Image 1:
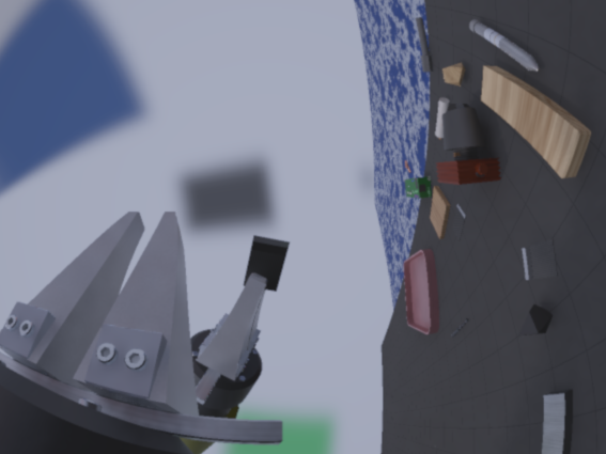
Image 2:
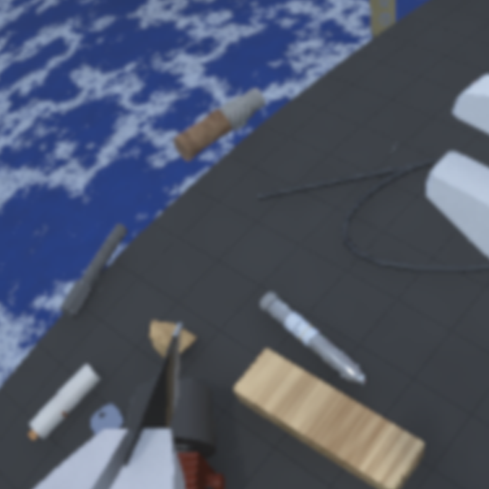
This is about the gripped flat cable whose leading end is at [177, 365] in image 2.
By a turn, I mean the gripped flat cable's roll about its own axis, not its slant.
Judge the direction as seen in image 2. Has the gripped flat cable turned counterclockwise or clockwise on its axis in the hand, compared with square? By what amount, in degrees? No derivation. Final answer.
16.9° clockwise

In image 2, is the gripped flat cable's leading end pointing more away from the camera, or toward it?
away

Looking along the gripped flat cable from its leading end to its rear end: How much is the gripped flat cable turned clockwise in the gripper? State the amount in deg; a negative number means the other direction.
-16.9

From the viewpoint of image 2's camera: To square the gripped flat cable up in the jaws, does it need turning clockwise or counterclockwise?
counterclockwise
